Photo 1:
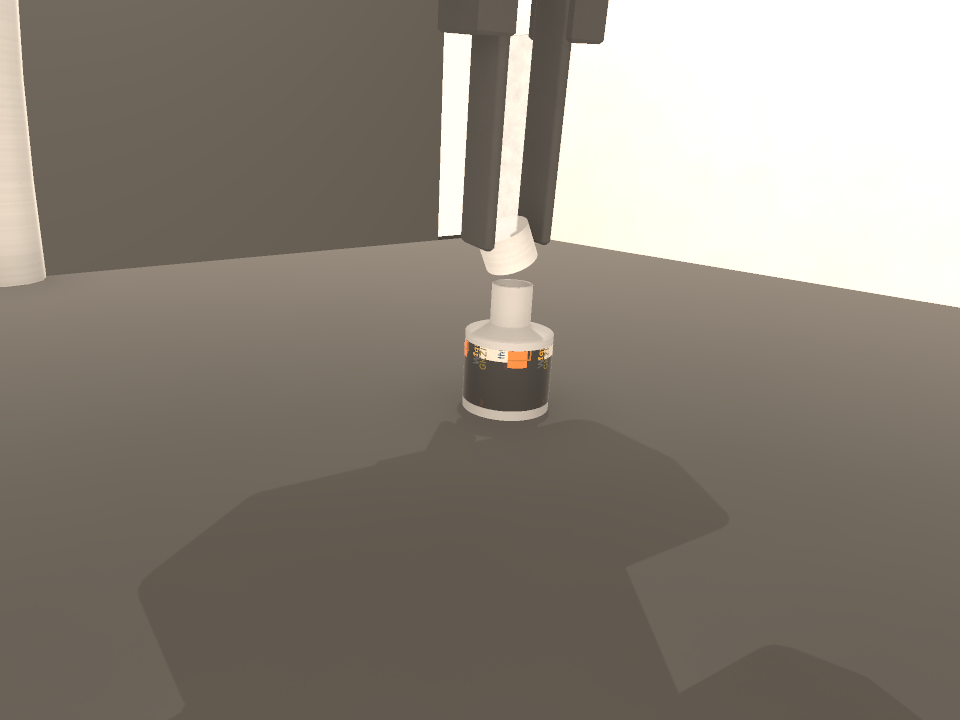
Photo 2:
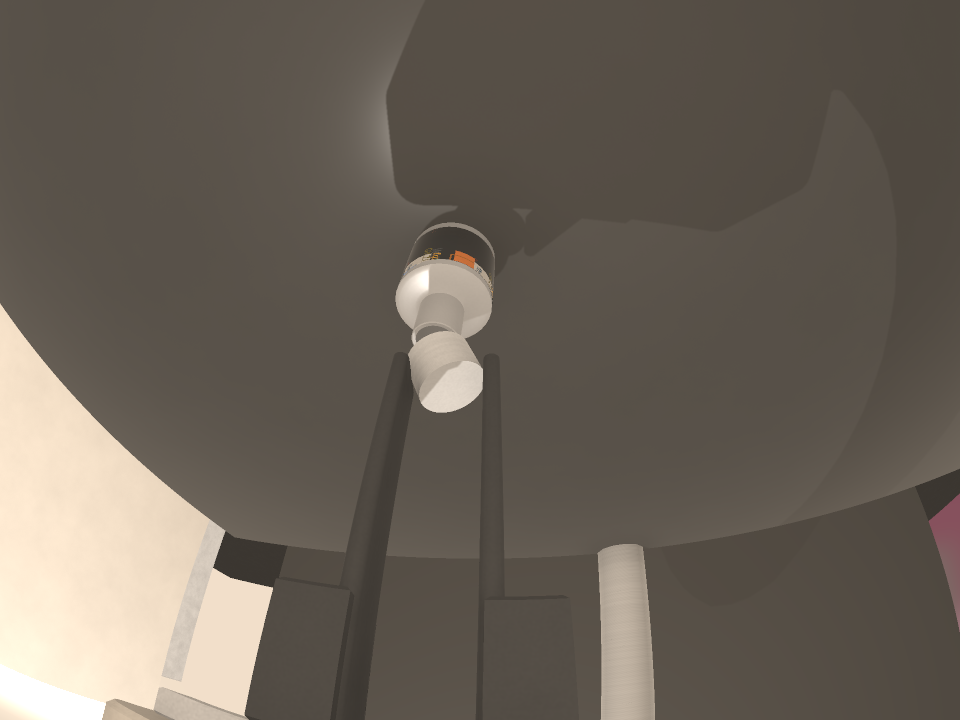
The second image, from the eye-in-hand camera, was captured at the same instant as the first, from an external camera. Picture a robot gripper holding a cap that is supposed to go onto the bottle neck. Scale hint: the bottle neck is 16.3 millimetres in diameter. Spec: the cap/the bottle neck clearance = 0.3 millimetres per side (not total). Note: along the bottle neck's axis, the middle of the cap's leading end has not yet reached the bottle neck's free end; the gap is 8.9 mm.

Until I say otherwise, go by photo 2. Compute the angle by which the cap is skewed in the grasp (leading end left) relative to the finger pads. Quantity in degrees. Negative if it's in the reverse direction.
23
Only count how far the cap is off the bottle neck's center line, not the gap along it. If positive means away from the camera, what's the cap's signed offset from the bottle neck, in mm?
-1.8 mm
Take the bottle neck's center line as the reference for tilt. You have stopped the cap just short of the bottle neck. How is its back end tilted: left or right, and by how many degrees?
Right, 25°
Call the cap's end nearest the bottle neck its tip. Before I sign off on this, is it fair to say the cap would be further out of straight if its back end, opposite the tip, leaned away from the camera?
No
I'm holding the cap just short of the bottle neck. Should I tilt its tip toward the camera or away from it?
Toward the camera.
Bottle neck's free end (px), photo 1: (512, 283)
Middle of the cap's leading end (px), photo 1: (512, 261)
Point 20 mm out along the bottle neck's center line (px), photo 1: (516, 232)
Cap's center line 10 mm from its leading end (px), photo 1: (504, 238)
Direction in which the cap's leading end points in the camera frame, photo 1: [0.30, 0.78, 0.54]
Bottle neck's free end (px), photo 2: (435, 341)
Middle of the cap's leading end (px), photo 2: (437, 357)
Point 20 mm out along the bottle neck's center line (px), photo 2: (426, 385)
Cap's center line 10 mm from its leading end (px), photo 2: (448, 378)
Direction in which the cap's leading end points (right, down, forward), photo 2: [-0.37, -0.64, 0.67]
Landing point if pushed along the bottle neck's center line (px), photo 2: (441, 338)
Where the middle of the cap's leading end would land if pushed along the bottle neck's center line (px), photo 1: (510, 284)
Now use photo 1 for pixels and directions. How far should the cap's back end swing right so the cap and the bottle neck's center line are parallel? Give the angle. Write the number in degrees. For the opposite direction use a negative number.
19
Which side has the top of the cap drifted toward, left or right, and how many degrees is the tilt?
Left, 19°
